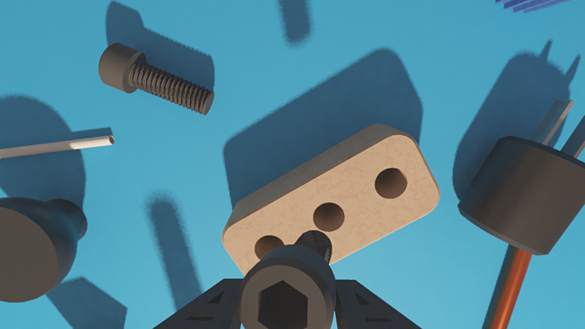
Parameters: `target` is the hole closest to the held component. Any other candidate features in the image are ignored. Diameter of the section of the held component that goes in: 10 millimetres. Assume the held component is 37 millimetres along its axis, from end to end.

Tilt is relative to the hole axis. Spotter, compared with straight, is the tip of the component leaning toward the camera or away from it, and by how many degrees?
Away from the camera, 17°

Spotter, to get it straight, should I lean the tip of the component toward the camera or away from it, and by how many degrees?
Toward the camera, 17°

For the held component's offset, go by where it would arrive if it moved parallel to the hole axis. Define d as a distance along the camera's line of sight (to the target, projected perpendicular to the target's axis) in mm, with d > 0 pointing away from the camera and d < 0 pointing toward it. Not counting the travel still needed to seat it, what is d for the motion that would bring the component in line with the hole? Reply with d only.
3

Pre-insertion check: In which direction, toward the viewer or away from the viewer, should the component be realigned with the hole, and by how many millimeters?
Away from the viewer, 3 mm

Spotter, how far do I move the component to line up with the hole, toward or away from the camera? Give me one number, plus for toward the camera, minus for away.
-3 mm

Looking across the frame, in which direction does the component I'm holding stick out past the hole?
To the left.

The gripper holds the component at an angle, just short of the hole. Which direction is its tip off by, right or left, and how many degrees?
Right, 9 degrees
